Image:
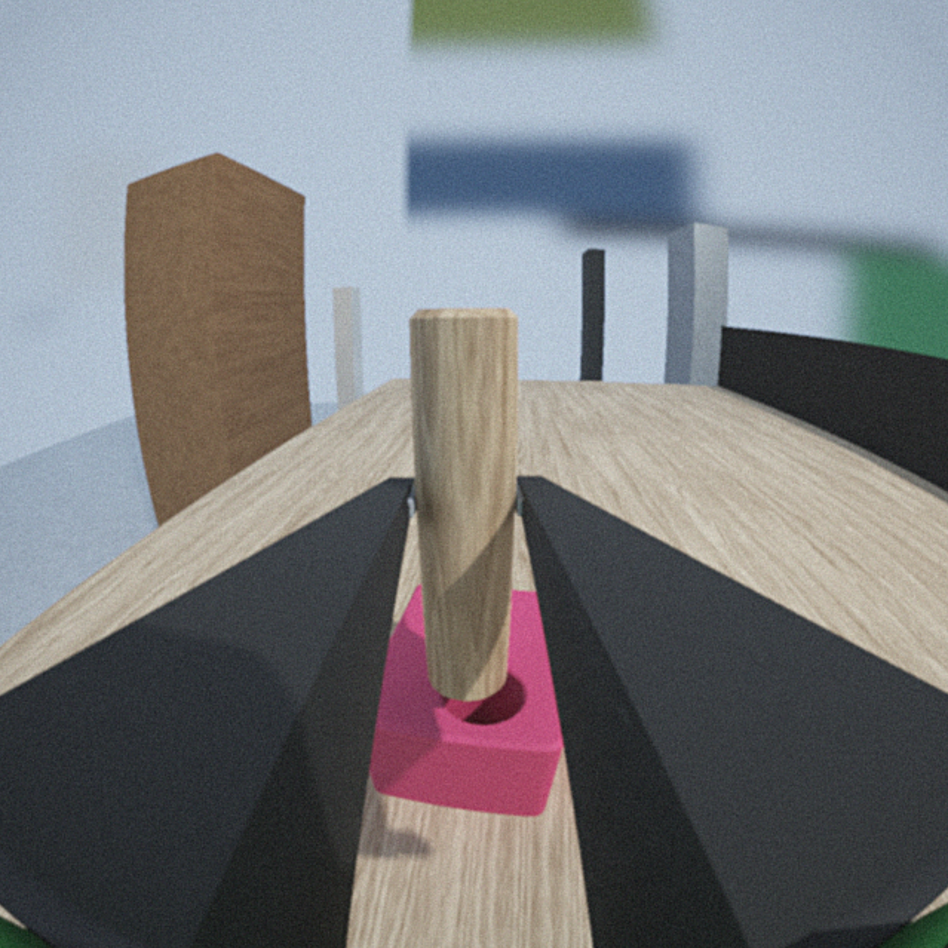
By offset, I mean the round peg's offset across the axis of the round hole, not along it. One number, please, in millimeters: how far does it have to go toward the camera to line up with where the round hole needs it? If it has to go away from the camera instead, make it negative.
-3.6 mm
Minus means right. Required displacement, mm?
-5.4 mm
